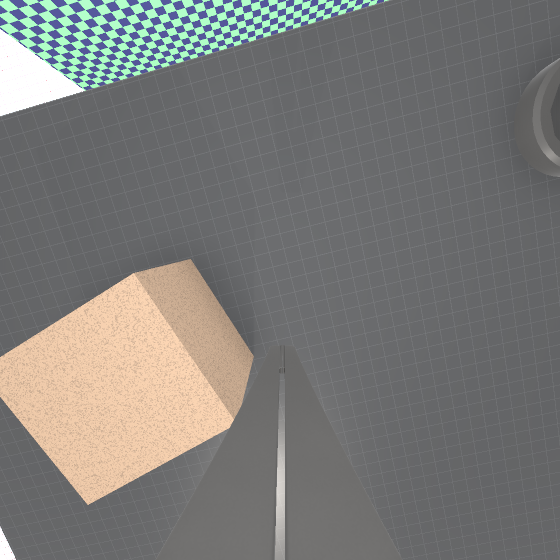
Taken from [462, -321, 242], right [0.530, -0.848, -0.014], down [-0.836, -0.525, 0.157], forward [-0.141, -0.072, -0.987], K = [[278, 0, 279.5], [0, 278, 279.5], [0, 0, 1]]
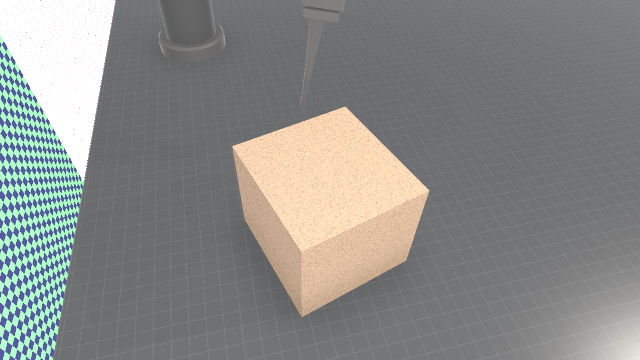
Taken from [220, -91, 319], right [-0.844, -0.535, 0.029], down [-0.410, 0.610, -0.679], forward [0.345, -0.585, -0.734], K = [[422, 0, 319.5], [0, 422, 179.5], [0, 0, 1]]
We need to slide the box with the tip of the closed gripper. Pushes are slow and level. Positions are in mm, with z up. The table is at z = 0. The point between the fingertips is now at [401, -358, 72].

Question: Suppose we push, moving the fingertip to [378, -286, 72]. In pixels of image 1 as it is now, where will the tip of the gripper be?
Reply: [167, 319]

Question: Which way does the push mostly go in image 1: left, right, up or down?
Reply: left

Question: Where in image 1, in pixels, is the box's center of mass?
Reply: [147, 361]

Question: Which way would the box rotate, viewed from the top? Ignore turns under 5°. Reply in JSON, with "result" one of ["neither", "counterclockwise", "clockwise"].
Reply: {"result": "counterclockwise"}

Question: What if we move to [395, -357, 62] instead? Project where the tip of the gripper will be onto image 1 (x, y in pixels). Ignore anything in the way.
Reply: [275, 348]

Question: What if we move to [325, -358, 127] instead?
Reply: [199, 517]
